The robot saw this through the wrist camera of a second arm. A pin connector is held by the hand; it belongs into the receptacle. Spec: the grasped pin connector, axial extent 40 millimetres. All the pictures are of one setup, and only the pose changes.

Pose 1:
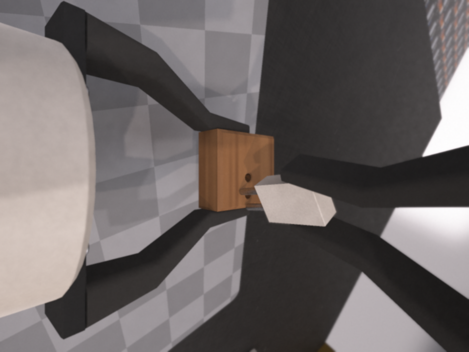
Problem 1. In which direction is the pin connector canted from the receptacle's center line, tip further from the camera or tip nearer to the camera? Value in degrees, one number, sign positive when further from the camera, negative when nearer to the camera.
3
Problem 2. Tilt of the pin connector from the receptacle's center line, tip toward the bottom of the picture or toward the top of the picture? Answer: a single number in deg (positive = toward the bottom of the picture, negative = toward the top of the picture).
5
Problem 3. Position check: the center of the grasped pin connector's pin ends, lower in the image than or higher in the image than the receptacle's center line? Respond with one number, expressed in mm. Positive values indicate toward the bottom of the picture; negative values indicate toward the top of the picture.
6
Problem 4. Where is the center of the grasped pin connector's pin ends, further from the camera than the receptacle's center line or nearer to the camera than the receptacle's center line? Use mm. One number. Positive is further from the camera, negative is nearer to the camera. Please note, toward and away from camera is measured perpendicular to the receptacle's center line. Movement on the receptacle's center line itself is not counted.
-3
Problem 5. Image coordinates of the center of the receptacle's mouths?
(248, 186)
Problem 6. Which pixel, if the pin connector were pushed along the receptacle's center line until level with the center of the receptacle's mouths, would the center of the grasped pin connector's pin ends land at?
(243, 199)

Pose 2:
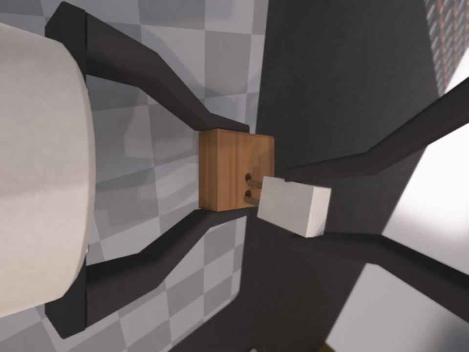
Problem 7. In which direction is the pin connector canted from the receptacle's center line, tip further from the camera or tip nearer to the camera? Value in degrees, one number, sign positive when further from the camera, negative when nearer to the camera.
8
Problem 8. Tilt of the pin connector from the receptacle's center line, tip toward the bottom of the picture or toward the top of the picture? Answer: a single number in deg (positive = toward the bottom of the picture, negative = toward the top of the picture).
-7
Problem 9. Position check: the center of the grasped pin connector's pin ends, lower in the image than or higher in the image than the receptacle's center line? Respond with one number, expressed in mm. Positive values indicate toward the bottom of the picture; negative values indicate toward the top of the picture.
2
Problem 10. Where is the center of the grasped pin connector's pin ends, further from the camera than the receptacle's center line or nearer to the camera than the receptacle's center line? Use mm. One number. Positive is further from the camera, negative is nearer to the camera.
-2
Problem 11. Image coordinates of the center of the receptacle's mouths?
(248, 186)
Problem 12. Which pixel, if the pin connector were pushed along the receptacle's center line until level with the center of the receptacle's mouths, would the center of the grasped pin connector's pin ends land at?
(245, 190)

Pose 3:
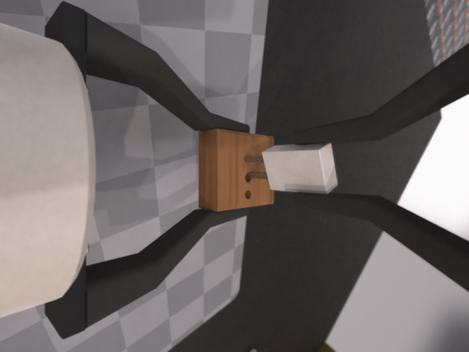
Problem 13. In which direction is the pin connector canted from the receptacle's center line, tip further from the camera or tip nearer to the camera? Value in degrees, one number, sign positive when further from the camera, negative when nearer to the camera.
0
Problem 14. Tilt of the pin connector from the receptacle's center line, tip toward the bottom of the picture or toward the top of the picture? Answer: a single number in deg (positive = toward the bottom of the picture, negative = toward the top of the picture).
-1
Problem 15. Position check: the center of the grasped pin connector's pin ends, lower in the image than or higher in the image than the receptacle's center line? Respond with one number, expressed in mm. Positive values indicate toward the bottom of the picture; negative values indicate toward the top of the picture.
-9
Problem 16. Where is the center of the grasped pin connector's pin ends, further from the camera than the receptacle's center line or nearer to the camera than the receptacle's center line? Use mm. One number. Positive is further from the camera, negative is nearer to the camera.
-1
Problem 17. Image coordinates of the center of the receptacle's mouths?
(248, 186)
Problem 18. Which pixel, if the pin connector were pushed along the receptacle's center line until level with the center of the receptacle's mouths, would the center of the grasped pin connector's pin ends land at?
(248, 167)

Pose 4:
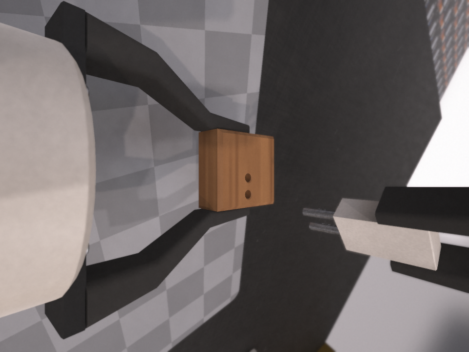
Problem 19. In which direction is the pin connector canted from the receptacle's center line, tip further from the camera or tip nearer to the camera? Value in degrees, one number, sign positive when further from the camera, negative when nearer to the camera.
0
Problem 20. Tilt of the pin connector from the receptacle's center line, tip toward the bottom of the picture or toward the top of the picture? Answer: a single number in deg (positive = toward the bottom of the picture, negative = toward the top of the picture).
0
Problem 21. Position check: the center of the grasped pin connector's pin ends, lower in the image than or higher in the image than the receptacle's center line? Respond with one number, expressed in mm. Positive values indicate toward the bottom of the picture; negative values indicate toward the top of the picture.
11
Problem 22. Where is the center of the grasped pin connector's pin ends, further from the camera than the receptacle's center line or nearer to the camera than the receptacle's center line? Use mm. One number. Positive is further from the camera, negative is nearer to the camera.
5
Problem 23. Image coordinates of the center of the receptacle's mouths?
(248, 186)
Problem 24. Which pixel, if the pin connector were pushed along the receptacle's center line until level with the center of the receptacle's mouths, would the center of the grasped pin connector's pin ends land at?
(253, 209)

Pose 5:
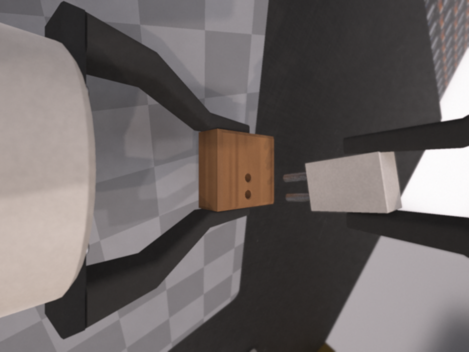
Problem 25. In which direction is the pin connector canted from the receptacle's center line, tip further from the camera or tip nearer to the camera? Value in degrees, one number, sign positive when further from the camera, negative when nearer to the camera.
9
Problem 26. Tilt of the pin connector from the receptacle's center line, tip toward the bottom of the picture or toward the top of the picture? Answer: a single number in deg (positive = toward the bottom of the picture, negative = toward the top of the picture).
6
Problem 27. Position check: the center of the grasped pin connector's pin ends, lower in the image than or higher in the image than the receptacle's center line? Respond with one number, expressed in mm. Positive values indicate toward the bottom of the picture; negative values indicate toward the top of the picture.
0
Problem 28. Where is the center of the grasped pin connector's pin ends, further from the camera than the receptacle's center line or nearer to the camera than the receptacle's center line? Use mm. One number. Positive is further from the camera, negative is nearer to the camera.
0
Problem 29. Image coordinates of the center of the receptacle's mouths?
(248, 186)
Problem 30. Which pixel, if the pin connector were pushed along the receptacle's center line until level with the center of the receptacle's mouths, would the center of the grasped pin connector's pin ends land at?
(249, 185)

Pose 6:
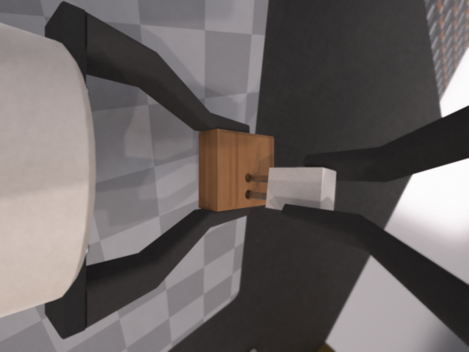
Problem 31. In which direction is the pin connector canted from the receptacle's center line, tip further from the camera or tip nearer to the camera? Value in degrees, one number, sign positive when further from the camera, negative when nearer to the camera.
4
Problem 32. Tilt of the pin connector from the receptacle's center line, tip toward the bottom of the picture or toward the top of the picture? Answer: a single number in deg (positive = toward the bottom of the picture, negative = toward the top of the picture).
0
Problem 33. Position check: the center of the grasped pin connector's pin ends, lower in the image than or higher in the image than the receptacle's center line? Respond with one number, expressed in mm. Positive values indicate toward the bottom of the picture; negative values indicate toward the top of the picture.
0
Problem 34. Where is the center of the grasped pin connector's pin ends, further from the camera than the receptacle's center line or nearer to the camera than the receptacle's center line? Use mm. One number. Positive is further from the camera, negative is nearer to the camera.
2
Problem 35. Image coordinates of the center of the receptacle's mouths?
(248, 186)
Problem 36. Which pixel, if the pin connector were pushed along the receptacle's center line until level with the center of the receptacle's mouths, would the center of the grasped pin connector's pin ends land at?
(251, 186)

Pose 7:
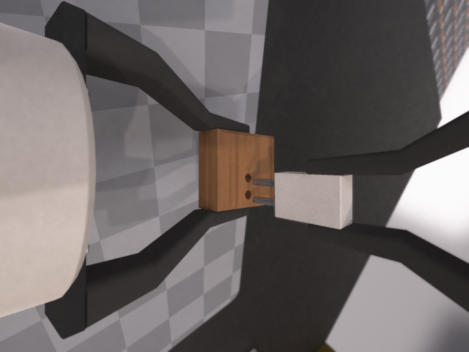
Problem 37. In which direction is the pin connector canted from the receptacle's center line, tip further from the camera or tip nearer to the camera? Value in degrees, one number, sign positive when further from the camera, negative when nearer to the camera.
-1
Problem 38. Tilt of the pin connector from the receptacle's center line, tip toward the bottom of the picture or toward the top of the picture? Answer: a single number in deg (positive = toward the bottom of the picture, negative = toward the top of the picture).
-1
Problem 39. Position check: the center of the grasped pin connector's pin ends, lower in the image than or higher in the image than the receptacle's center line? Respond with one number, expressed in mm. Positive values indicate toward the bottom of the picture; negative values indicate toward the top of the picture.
2
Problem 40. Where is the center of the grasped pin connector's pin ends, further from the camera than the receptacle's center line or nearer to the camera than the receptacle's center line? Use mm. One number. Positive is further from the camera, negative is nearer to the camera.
-5
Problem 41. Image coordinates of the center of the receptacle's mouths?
(248, 186)
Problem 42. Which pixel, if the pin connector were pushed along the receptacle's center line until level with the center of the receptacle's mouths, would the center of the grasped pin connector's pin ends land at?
(241, 189)

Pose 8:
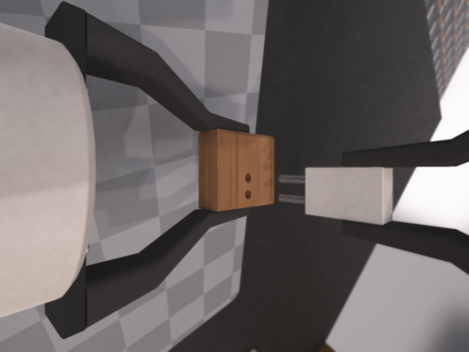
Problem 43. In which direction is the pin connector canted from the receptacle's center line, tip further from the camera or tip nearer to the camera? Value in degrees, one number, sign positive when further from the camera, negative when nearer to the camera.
0
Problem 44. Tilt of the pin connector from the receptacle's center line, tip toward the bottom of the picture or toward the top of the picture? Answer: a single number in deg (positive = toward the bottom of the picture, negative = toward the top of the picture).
0
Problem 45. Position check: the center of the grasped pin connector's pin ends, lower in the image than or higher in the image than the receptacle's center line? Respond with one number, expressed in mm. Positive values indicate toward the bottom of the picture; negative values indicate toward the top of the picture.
0
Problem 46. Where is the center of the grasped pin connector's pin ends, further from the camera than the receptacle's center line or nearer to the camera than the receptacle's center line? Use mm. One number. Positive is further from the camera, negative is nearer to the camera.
0
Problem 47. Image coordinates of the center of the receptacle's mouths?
(248, 186)
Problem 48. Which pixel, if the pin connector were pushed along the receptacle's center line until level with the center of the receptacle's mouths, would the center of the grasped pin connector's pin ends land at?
(248, 186)
